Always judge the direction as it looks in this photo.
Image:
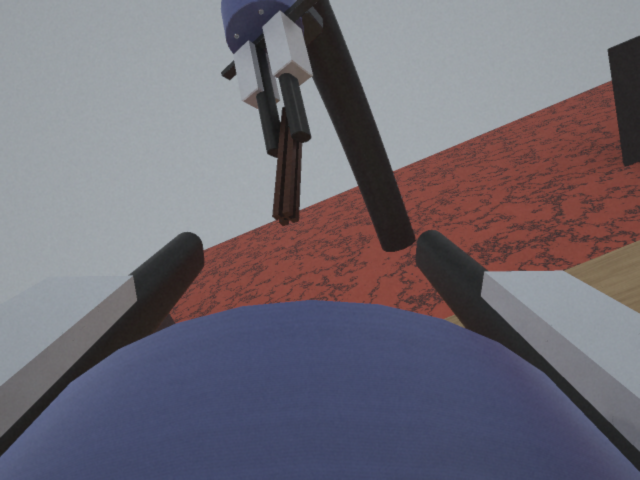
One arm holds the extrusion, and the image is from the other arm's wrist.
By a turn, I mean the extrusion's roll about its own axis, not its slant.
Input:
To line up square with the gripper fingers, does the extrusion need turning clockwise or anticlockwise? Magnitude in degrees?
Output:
11.4° anticlockwise

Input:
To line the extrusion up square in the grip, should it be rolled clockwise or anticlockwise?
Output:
Anticlockwise
